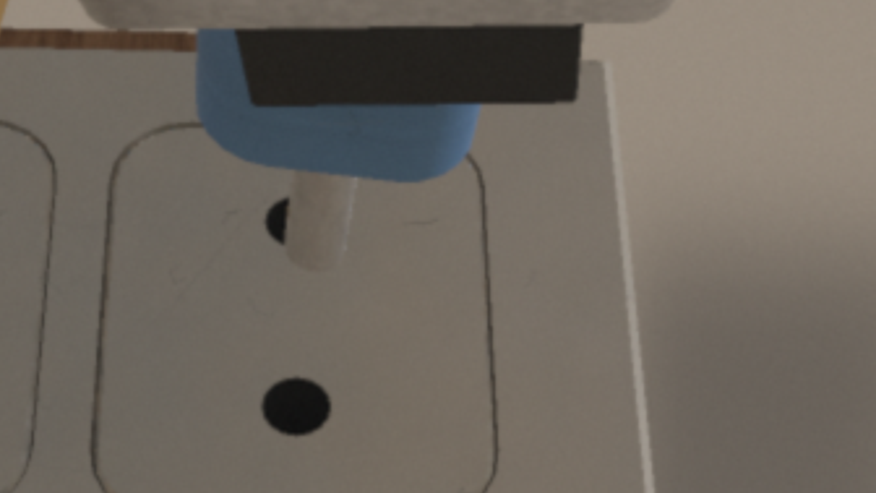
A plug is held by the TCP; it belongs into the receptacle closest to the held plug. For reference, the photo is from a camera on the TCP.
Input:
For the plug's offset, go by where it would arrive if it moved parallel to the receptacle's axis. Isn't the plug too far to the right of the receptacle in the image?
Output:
Yes

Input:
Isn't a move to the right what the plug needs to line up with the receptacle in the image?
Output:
No

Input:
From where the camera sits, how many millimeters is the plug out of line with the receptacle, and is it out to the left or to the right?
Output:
2.1 mm, to the right

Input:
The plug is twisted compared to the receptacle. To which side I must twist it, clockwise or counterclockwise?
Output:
Counterclockwise

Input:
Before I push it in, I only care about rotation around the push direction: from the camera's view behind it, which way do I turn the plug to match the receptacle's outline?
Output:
Counterclockwise

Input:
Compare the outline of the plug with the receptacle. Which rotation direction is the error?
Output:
Clockwise

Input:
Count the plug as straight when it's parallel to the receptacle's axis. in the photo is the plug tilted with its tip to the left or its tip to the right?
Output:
left

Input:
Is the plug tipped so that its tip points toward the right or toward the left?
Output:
Its tip points toward the left.

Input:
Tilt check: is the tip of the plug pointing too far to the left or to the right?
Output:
left

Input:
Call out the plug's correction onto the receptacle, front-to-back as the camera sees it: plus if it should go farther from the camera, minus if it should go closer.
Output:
-2.4 mm
